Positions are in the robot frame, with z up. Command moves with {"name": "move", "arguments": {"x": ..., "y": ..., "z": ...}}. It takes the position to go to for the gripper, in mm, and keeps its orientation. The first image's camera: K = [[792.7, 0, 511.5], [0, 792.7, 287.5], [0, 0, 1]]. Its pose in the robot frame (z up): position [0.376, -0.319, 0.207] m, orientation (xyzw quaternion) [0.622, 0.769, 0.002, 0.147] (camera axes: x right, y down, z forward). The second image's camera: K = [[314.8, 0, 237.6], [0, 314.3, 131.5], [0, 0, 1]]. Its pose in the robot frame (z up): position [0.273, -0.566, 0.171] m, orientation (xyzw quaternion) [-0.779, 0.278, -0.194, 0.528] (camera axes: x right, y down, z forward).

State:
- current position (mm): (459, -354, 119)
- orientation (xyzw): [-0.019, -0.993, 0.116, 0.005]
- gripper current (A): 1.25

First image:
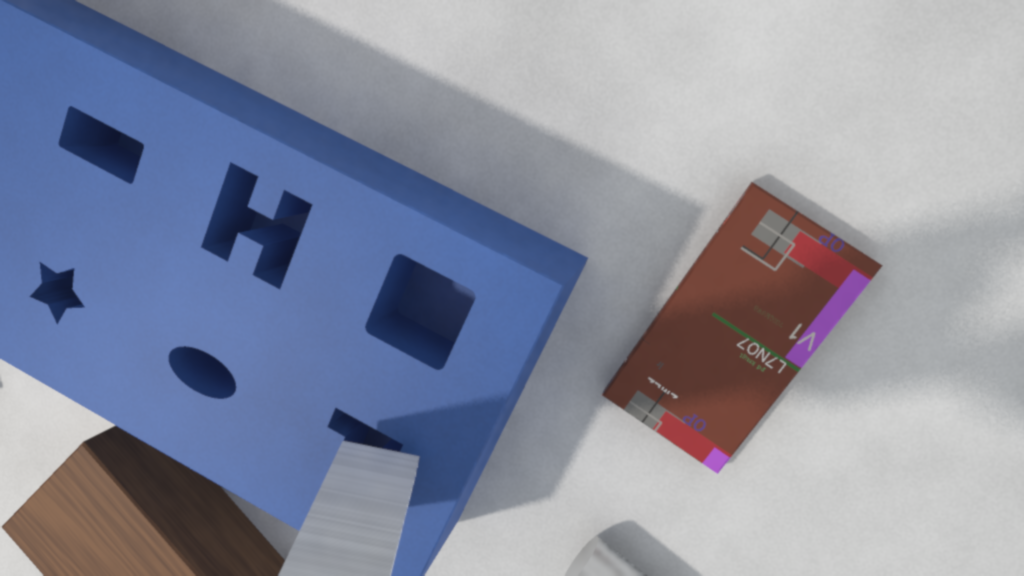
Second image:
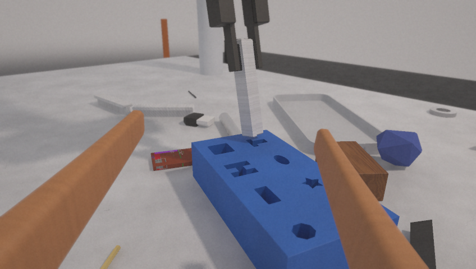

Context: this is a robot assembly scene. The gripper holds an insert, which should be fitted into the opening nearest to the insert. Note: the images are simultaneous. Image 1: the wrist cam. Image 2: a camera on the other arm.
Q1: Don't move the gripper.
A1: {"name": "move", "arguments": {"x": 459, "y": -354, "z": 119}}

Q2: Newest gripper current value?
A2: 1.25 A

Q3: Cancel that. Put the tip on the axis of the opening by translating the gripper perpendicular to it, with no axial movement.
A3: {"name": "move", "arguments": {"x": 457, "y": -361, "z": 119}}
